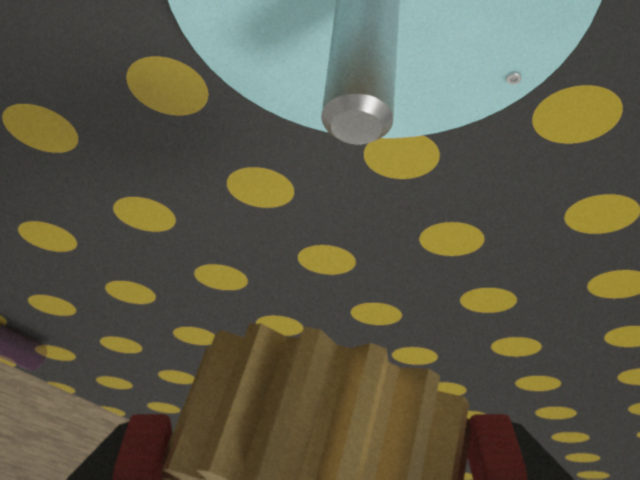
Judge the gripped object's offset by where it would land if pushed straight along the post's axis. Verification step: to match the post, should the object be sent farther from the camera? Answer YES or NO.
NO
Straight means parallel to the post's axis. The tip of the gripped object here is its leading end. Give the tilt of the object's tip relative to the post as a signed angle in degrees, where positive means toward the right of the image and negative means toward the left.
+10°
